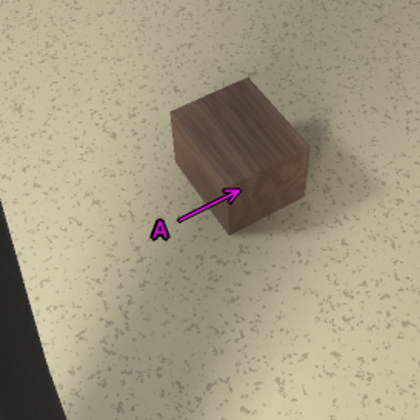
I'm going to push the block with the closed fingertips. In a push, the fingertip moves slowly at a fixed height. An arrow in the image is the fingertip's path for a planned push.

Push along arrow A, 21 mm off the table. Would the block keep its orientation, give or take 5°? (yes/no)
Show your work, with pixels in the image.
The push goes from [179, 220] to [238, 190].
In the image, it goes mostly right.
The center of mass is at [238, 154].
The push's line passes below the center of mass.
Pushing right, below the center of mass, turns it counterclockwise.
Answer: no
